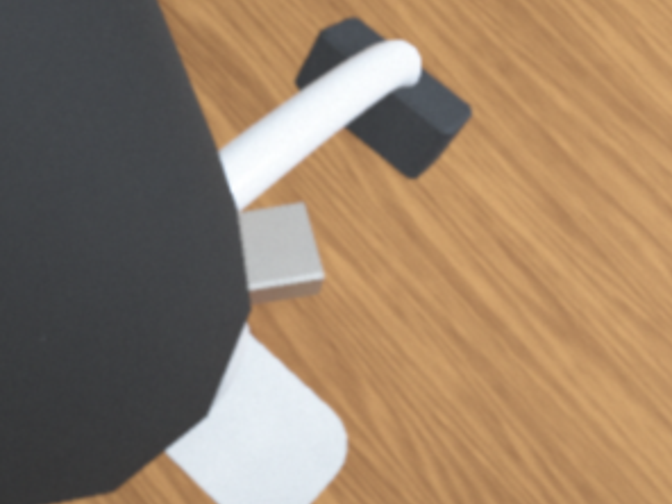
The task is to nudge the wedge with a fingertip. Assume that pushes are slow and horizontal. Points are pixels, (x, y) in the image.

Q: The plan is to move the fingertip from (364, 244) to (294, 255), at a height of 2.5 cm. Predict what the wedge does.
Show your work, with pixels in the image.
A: In the image, it goes mostly left.
The center of mass is at (265, 262).
The push's line passes through the center of mass.
Pushing left, through the center of mass, slides it with almost no turn.
Answer: It slides along with almost no turn.
